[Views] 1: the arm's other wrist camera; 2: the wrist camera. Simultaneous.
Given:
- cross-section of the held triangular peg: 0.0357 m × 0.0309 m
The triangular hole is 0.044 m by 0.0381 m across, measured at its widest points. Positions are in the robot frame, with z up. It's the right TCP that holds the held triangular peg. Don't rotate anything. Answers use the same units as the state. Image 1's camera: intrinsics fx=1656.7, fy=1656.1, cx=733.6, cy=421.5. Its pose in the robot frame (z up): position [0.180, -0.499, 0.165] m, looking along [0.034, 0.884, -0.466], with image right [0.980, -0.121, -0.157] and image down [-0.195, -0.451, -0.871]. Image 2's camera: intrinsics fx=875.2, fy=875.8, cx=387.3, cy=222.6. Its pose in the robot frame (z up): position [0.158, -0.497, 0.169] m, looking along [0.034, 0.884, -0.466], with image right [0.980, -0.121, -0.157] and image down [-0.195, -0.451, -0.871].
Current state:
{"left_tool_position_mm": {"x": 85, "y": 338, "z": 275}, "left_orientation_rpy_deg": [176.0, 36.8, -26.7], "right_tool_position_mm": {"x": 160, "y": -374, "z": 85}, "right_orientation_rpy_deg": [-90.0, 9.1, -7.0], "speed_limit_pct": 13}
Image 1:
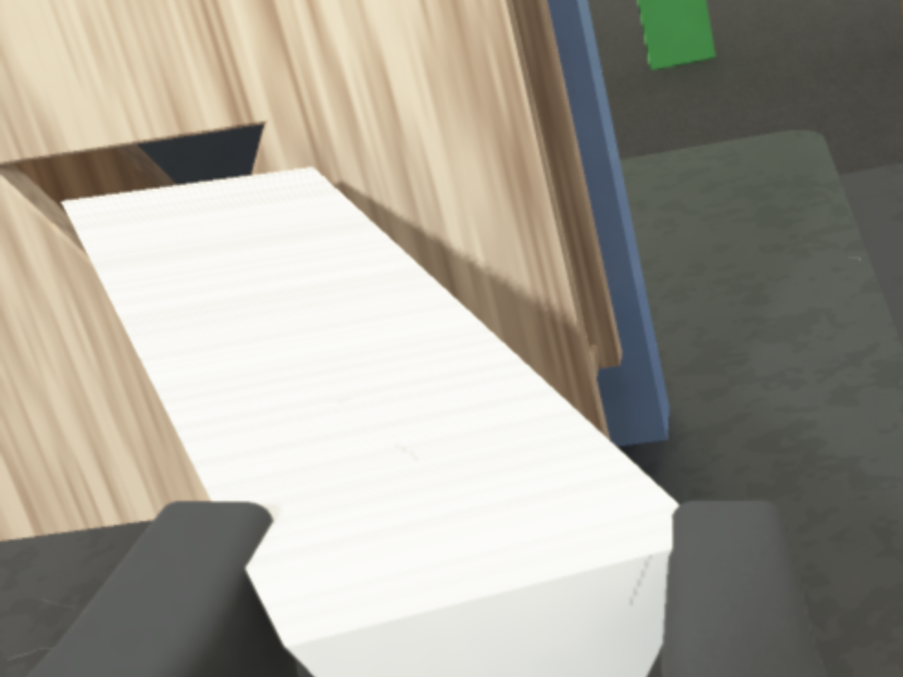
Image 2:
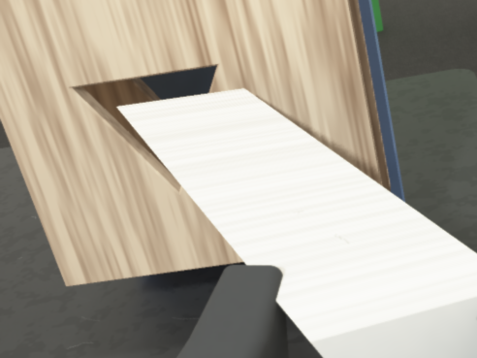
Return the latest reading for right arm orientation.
[-90.0, 9.1, -7.0]
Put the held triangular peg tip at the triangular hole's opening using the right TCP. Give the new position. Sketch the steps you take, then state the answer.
Now at {"x": 160, "y": -374, "z": 85}
Move by {"x": -11, "y": 18, "z": 0}
x: 160 - 11 = 149
y: -374 + 18 = -356
z: 85 + 0 = 85
Answer: {"x": 149, "y": -356, "z": 85}
